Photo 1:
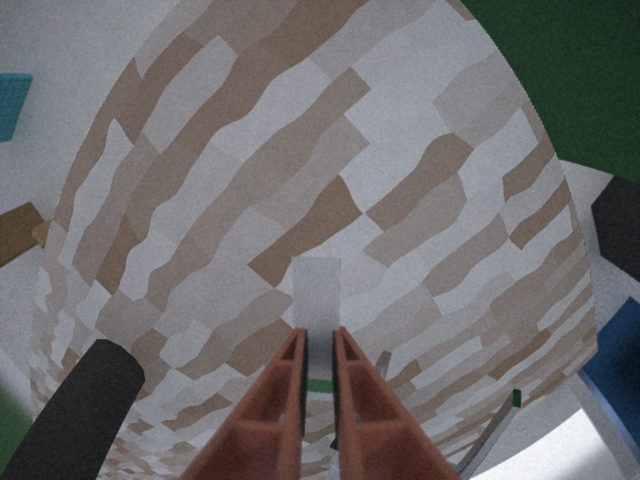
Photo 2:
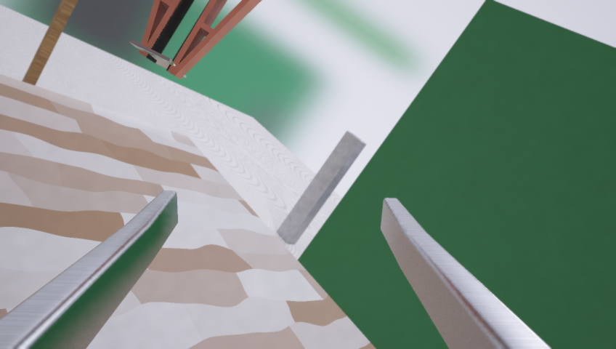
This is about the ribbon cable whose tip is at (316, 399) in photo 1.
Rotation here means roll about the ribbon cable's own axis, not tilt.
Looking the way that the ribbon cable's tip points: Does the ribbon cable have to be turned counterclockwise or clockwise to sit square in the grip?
counterclockwise
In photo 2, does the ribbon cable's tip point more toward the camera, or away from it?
toward
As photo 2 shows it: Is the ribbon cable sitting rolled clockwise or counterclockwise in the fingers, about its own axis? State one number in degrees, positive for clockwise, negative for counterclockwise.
-7
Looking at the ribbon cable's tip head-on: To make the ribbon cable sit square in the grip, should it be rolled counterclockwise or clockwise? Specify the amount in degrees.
clockwise, 7 degrees
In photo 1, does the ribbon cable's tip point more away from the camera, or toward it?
away
